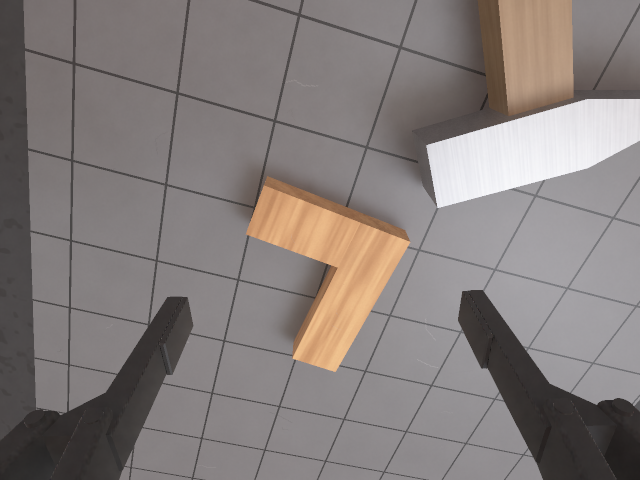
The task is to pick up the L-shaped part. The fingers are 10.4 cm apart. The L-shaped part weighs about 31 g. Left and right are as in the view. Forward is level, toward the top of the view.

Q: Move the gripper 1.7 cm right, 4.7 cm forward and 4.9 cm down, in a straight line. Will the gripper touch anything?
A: Yes

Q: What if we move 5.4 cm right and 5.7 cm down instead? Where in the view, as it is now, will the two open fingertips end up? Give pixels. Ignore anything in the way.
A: (326, 243) and (530, 239)

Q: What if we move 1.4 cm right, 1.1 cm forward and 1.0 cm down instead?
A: (228, 273) and (490, 267)
